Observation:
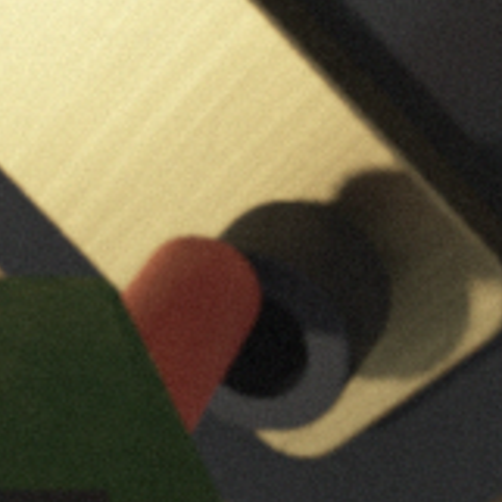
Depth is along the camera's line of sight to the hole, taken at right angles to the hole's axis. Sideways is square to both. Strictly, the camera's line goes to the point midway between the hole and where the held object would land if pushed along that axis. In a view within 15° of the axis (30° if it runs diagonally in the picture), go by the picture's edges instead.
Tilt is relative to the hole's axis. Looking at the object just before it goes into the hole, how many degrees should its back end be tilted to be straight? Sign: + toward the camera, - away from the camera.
-4.2°
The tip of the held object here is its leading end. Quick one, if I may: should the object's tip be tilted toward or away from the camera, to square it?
Toward
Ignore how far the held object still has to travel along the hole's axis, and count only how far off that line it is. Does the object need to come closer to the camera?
No.
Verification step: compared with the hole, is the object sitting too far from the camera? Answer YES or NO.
NO
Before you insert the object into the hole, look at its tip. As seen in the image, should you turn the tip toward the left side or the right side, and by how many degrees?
The right side, 5.9 degrees
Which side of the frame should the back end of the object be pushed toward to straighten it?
Left
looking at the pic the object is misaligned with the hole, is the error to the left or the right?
to the left
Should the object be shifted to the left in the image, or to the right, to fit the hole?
It should be shifted to the right.
